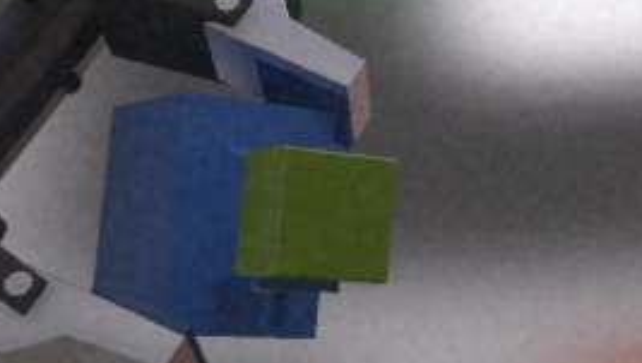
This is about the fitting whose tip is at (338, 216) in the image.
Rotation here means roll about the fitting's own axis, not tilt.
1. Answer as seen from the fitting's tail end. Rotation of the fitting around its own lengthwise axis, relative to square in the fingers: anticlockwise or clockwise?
clockwise

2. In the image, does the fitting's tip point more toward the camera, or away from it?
toward

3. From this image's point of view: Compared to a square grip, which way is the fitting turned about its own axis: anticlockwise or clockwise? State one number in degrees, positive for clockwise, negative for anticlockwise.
-31

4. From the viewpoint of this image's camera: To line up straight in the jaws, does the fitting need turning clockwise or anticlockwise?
clockwise
